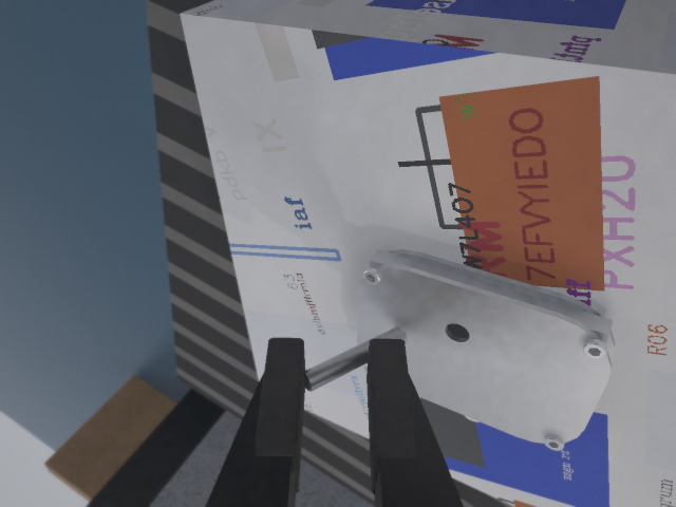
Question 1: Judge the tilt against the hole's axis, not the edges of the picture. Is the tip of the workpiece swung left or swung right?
It's swung right.

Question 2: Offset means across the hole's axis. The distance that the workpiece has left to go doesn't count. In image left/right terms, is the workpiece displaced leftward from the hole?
Yes

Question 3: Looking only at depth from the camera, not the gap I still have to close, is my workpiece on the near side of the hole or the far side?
It's on the far side.

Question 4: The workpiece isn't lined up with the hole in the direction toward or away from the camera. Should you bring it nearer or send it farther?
Nearer
